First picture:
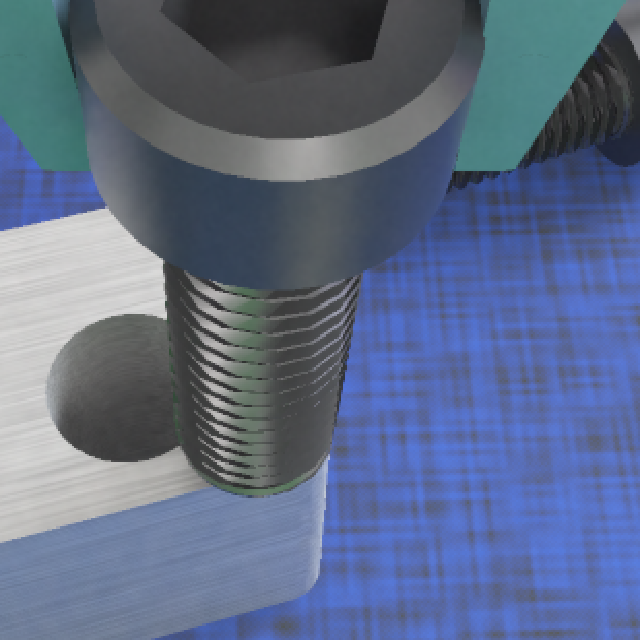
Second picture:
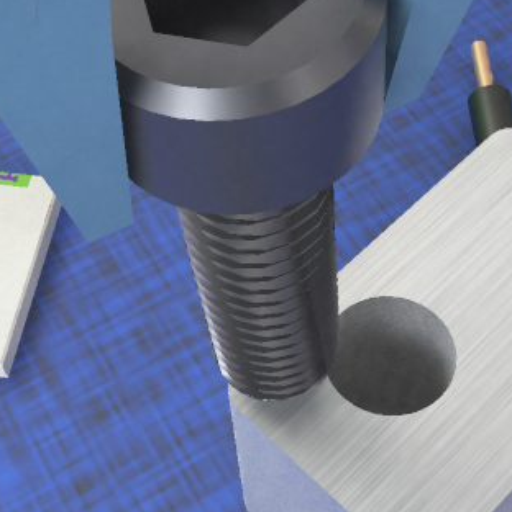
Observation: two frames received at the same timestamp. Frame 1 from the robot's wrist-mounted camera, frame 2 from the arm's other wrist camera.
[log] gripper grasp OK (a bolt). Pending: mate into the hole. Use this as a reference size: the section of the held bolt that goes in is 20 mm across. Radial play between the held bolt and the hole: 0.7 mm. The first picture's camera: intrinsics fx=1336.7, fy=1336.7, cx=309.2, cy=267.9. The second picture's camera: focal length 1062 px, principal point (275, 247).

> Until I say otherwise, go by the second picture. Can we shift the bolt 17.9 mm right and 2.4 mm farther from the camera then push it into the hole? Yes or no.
No. Tilt the bolt's upper end 2 degrees right, pivoting on its leading end. Then make that move, and push it straight in.
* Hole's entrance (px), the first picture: (129, 385)
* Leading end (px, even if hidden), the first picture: (254, 424)
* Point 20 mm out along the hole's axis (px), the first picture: (113, 307)
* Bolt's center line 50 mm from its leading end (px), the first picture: (268, 198)
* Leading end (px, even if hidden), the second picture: (276, 346)
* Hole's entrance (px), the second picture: (389, 354)
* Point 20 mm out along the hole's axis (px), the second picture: (398, 292)
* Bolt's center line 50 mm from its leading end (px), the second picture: (248, 153)
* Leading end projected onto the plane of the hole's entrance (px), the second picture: (277, 361)
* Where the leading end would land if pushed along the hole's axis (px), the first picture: (255, 442)
